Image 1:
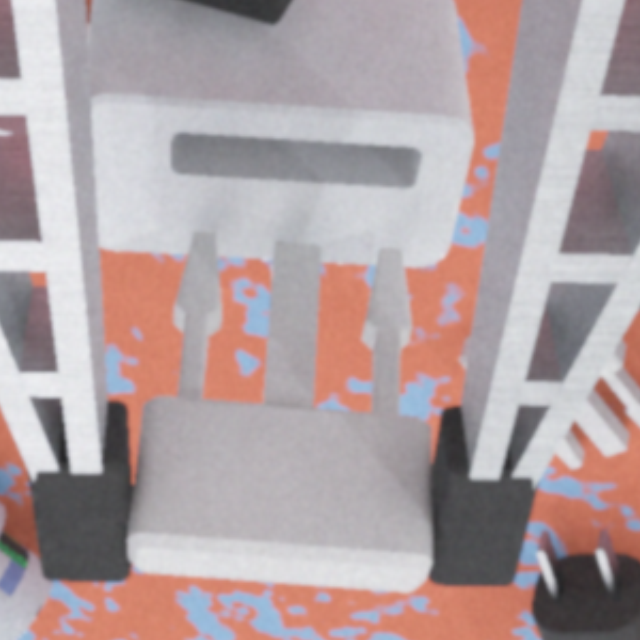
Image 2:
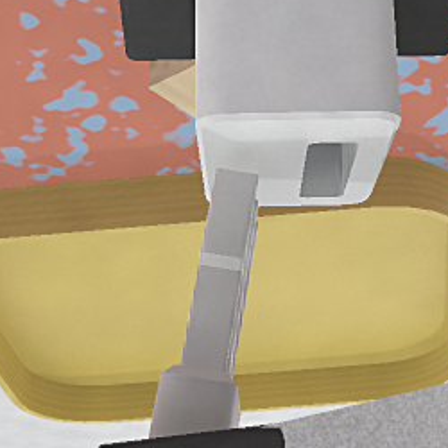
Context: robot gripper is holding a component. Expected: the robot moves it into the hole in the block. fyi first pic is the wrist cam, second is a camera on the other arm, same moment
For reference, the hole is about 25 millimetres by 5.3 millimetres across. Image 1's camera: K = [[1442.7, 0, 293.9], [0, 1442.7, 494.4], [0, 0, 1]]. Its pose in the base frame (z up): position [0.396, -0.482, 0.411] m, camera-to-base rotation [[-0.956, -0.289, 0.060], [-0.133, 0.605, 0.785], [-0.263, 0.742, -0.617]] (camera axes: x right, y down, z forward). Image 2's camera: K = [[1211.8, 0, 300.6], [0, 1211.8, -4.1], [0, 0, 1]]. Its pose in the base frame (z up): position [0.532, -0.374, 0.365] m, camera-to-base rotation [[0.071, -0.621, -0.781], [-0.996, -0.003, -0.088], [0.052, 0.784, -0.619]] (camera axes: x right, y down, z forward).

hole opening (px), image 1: (296, 161)
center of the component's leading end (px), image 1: (296, 252)
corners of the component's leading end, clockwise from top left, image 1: (193, 230), (402, 248), (396, 274), (192, 256)
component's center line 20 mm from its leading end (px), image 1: (287, 417)
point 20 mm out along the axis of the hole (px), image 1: (299, 303)
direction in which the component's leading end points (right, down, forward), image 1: [0.05, -0.89, 0.46]
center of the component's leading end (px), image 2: (238, 199)
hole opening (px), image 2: (326, 172)
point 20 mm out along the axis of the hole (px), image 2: (334, 357)
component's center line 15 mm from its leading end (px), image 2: (214, 335)
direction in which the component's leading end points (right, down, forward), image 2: [0.15, -0.89, 0.42]
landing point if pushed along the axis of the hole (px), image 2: (238, 176)
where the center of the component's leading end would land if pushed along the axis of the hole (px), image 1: (296, 235)

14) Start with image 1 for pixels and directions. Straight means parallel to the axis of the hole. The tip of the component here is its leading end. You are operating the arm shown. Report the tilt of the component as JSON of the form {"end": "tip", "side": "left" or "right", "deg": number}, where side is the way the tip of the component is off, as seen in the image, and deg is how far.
{"end": "tip", "side": "right", "deg": 4}

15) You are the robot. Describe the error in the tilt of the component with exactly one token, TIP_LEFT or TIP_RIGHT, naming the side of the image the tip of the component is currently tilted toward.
TIP_RIGHT

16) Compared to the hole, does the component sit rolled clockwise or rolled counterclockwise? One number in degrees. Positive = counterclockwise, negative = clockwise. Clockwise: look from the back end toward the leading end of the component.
1

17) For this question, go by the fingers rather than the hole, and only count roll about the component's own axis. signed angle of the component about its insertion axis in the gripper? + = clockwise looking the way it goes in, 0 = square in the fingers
+2°

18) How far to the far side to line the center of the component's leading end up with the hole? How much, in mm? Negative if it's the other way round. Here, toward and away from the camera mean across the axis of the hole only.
-9.9

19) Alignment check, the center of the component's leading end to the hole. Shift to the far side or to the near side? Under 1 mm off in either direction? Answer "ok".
near side

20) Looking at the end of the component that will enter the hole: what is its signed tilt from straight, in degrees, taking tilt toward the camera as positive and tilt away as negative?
10°

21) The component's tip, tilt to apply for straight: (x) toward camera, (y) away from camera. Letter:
y

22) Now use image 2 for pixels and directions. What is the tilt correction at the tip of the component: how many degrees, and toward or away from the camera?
3° toward the camera
